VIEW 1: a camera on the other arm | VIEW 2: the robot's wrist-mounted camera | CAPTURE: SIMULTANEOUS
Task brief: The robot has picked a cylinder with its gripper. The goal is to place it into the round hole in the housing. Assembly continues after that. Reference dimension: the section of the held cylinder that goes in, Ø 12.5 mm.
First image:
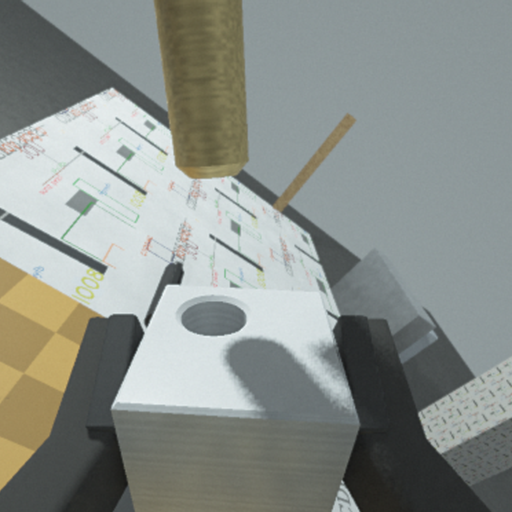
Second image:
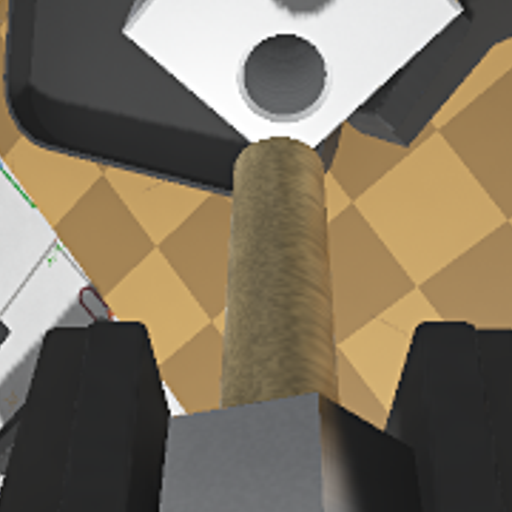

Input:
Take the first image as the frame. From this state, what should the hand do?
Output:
Swing the cylinder's tail end 5 degrees right and 6 degrees toward the camera, pivoting on its tip. Move the cylinder 1.7 mm toward the camera. Then push it straight in.

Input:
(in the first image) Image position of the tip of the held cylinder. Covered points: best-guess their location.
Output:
[213, 175]

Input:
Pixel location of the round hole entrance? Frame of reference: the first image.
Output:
[214, 313]

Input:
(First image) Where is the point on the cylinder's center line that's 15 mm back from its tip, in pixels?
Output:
[204, 70]

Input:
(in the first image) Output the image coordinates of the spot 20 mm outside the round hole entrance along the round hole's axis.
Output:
[213, 219]

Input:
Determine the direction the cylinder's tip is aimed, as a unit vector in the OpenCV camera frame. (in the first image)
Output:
[0.07, 0.88, 0.47]

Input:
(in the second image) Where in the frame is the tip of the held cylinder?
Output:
[278, 165]

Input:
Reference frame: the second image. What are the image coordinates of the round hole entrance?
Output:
[284, 78]

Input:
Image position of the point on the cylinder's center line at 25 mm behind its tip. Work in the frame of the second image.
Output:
[279, 294]

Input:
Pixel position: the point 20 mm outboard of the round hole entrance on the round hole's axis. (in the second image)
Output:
[285, 133]

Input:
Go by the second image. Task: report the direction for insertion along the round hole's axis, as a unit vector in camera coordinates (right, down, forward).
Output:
[0.02, -0.66, 0.76]

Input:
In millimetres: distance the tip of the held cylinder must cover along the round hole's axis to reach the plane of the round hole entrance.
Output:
27.1 mm

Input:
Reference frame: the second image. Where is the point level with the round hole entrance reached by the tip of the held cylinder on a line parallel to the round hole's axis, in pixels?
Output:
[278, 86]

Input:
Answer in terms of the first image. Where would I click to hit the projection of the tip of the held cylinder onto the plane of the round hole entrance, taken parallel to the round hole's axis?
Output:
[214, 309]

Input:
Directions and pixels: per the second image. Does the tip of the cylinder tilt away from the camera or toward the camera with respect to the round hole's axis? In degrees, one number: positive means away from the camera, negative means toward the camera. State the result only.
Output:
-8

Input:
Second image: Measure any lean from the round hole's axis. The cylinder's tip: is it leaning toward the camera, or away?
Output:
toward
